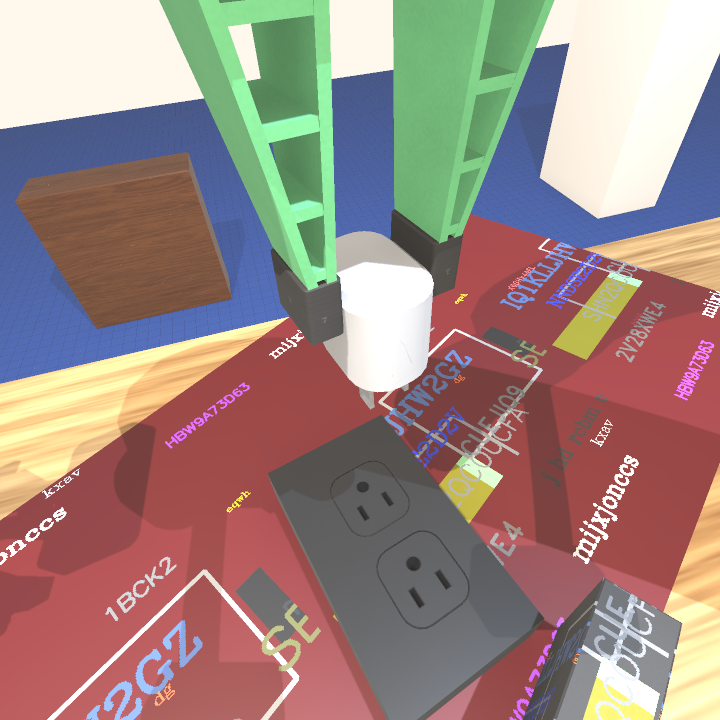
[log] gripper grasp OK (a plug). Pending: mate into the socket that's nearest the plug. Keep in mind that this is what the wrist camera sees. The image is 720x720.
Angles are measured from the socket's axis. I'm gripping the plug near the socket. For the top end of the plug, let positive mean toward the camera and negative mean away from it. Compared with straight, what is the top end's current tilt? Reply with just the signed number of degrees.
2.9
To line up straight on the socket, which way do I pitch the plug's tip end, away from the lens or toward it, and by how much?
Toward the lens, 2.9°
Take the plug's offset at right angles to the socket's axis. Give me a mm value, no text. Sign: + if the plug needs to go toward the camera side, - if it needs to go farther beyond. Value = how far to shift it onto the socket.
-2
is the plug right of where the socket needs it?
yes
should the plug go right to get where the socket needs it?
no
